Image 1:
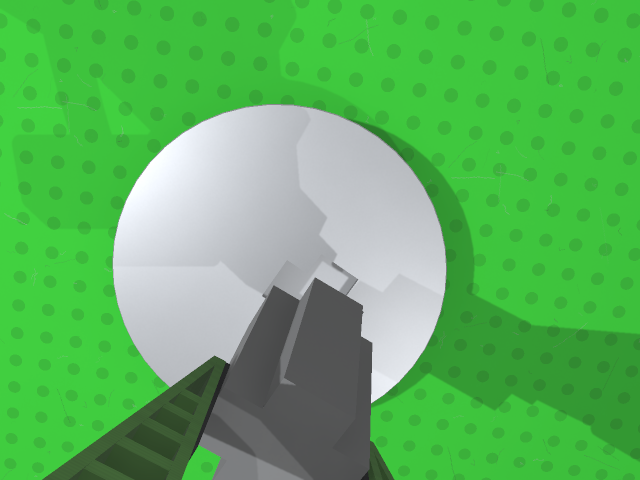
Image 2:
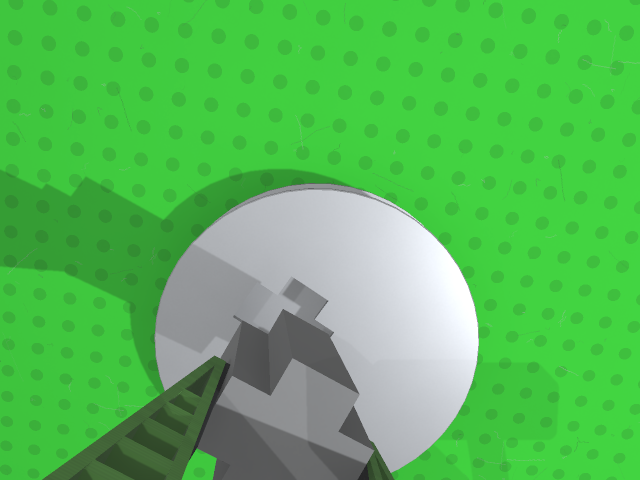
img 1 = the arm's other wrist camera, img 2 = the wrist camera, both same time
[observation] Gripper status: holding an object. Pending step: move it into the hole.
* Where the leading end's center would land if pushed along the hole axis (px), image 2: (285, 327)
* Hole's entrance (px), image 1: (313, 304)
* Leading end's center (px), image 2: (277, 369)
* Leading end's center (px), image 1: (309, 334)
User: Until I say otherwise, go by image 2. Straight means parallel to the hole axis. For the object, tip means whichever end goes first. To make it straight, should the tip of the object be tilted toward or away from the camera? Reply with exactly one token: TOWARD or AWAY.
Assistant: TOWARD
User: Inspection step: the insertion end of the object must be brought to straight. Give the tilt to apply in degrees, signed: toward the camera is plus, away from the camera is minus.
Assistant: 10.1°
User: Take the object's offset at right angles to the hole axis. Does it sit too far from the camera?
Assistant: Yes.
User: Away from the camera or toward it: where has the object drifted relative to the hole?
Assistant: Away from it
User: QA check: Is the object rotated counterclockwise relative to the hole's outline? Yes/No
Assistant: Yes
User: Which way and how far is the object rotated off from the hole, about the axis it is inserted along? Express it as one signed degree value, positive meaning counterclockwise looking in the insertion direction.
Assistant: +3.9°
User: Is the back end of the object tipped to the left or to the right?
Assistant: right
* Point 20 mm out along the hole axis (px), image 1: (312, 322)
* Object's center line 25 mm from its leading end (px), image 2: (280, 400)
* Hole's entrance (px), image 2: (283, 324)
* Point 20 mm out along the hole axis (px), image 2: (279, 347)
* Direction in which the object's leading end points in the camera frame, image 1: [0.12, -0.32, 0.94]
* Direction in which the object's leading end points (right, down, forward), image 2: [-0.11, -0.06, 0.99]
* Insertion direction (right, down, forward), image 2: [0.00, -0.22, 0.98]
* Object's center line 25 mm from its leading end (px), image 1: (297, 382)
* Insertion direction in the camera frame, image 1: [0.01, -0.17, 0.98]
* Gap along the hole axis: 34 mm
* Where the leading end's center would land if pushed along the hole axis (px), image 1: (311, 301)
